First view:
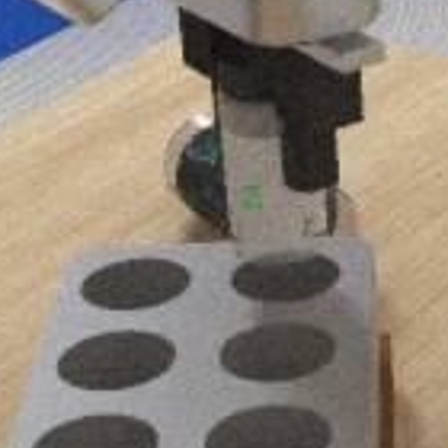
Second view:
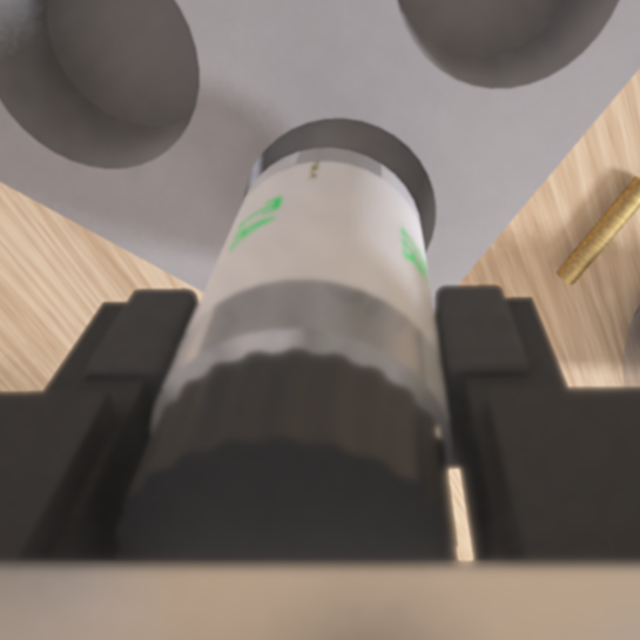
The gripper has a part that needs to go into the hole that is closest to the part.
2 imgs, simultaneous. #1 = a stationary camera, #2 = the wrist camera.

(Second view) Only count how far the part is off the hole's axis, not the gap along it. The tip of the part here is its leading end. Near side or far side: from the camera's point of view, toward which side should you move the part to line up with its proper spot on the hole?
Far side
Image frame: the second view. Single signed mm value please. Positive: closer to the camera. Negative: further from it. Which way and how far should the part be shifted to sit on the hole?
-1.5
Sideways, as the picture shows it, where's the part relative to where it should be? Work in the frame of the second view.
Too far left
